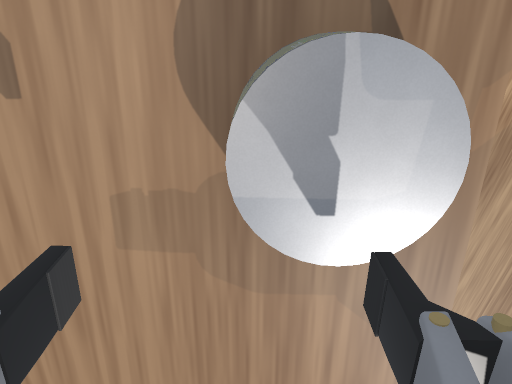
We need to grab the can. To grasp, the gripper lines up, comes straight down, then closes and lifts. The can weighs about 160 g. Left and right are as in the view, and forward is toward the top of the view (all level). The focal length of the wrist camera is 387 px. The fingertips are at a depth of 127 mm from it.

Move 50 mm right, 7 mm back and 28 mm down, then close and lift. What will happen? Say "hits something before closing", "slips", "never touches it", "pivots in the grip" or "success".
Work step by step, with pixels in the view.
Open fingertips: [234, 248] and [472, 252]
Their height above the table: 30 mm
Way in: clear.
The fingers overlap it by 5 mm from their tips.
They meet a corner or a slope.
That's too steep for friction to hold.
Answer: slips
